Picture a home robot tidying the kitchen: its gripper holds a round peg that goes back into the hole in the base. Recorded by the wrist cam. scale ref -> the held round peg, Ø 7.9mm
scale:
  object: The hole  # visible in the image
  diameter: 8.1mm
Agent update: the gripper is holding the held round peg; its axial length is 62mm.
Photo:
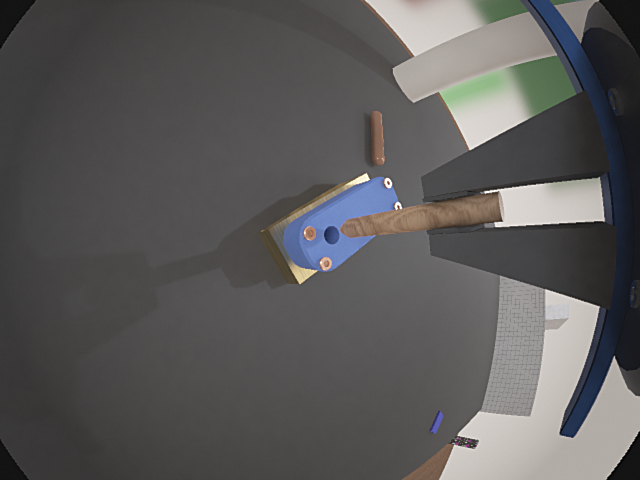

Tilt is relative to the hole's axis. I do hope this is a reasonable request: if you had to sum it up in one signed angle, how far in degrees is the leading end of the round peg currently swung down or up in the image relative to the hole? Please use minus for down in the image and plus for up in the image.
-1.8°
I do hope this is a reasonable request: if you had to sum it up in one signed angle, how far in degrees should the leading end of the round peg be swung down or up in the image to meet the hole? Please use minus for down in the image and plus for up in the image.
+1.8°
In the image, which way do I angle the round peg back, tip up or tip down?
Tip up
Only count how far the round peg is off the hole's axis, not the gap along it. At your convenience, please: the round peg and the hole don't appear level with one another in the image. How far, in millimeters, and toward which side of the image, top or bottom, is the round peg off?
Toward the top, 1.9 mm
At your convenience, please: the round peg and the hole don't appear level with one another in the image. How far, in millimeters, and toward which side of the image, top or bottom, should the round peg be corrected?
Toward the bottom, 1.9 mm
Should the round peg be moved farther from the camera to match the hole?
No
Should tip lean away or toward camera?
away
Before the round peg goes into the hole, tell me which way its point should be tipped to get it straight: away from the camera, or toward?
Away
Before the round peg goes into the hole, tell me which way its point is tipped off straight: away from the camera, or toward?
Toward
